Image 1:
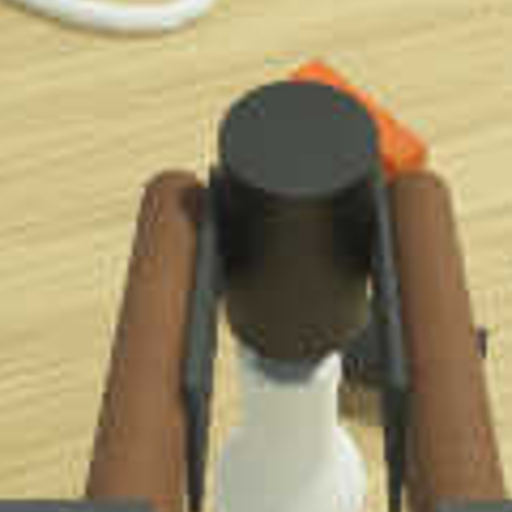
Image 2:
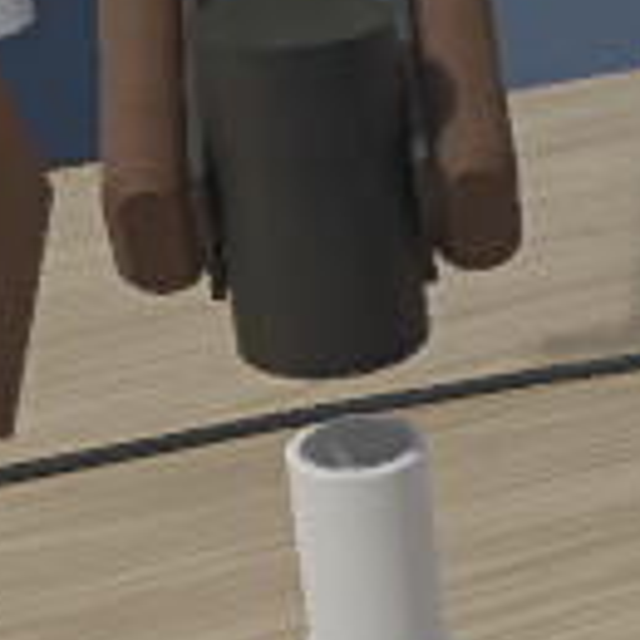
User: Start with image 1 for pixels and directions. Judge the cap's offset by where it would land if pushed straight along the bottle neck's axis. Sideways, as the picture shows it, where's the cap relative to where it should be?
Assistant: Too far right

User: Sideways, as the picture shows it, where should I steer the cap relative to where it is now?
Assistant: Further left

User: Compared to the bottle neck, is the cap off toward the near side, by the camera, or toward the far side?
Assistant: Toward the near side, 1 mm.
